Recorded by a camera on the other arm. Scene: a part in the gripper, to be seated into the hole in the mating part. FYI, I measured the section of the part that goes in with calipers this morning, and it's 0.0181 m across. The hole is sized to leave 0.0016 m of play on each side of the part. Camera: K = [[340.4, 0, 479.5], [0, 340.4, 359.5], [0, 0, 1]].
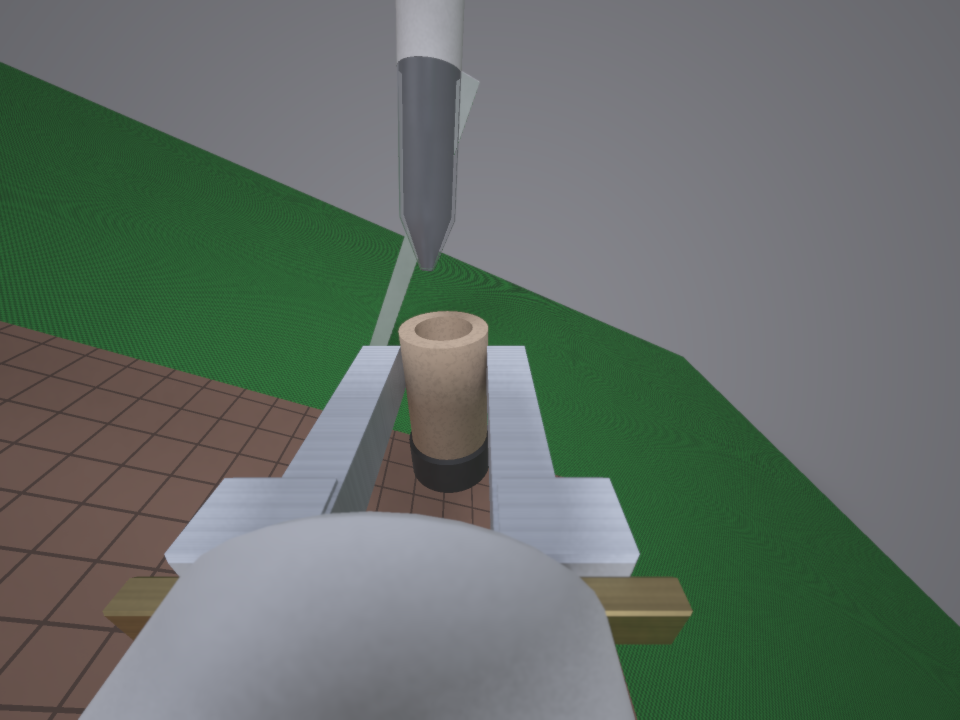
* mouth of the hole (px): (443, 327)
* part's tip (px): (427, 269)
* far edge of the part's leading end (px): (427, 269)
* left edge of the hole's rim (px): (414, 329)
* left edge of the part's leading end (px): (420, 269)
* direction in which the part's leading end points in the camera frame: [-0.07, 0.93, 0.36]
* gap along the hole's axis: 21.0 mm
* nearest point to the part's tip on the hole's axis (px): (440, 271)
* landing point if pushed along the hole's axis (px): (431, 325)
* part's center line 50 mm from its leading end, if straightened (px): (412, 84)

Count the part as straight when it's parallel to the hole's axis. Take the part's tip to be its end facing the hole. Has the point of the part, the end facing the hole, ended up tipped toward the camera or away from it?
Toward the camera

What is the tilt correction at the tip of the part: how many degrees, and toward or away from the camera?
8° away from the camera

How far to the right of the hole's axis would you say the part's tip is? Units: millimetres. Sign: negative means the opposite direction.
-4.5

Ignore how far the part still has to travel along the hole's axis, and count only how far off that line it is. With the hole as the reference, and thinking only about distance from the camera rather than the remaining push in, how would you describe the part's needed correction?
Closer to the camera

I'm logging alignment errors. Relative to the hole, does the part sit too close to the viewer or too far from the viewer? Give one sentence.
It sits too far from the viewer.

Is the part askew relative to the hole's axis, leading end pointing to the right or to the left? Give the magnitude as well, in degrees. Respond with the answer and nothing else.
left, 5°

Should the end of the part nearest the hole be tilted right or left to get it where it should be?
right
